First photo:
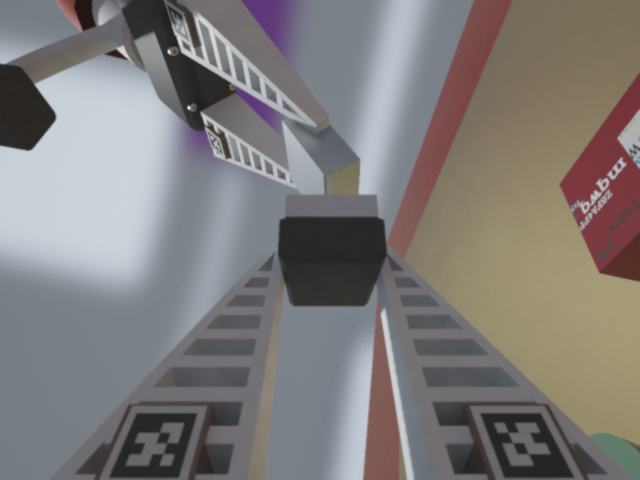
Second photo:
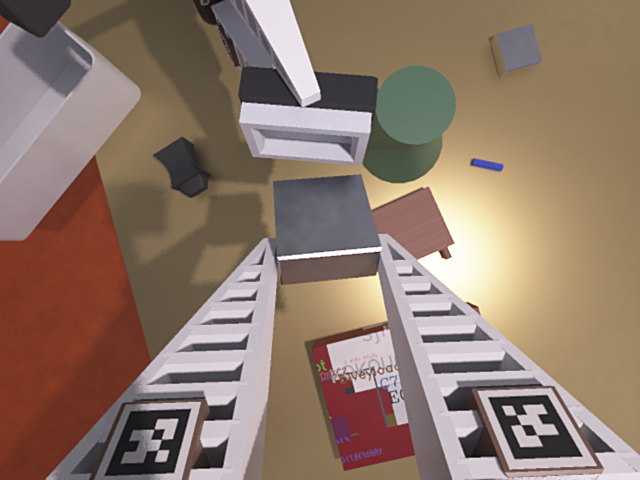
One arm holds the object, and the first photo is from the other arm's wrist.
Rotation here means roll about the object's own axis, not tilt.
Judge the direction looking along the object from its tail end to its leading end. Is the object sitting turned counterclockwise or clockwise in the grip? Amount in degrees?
1° clockwise
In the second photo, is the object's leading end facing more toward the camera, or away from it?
away
